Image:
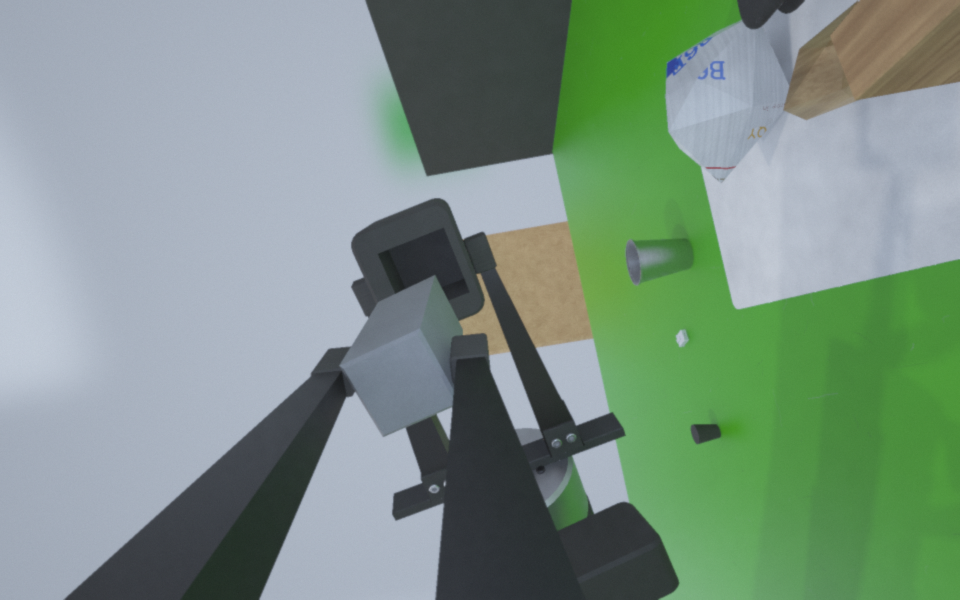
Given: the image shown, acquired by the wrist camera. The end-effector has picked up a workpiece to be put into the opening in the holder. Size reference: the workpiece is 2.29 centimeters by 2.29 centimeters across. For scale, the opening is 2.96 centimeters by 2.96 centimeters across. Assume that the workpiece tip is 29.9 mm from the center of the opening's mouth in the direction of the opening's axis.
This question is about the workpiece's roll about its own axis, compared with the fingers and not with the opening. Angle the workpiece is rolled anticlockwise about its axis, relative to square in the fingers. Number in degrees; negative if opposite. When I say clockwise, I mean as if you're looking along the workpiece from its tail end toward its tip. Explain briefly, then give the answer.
Across its tip, its midline runs from (396, 326) to (447, 303)
Square in the fingers, that would run from (393, 317) to (449, 312)
So it's rolled about 20° anticlockwise
=> 20
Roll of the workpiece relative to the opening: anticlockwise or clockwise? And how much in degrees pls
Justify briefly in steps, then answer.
Across its tip, its midline runs from (396, 326) to (447, 303)
Matched to the opening, that would run from (395, 324) to (447, 305)
So it's rolled about 5° anticlockwise
=> anticlockwise, 5°
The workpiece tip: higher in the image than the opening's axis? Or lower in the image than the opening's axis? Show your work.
Tip at (421, 315), opening at (424, 273)
Gap along the axis ≈ 29.9 mm
Pushed straight in, it lands at (424, 296)
Its miss has a component of 22.8 px toward the bottom of the picture
Scale that way ≈ 2.31 px/mm
Offset = 22.8 / 2.31 = 9.9 mm
=> lower
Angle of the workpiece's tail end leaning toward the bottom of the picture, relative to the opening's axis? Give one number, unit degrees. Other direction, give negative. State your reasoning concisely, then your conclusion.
Tip at (421, 315)
50 mm back along its center line: (404, 373)
If it were straight, that would be at (413, 365)
The difference has a component of 7.8 px toward the bottom of the picture
At about 3.49 px/mm, that's 7.8 / 3.49 = 2.2 mm
Its tail end leans asin(2.2 / 50) = 3° that way, so its tip points toward the top of the picture
=> 3
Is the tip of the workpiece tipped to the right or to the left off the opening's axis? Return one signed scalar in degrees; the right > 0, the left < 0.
3
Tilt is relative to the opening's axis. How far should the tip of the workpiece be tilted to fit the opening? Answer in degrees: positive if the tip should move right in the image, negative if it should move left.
-3°
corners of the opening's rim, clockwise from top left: (377, 253), (443, 227), (469, 292), (405, 317)
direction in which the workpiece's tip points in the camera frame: [-0.01, -0.28, 0.96]
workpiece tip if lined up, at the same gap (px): (421, 288)
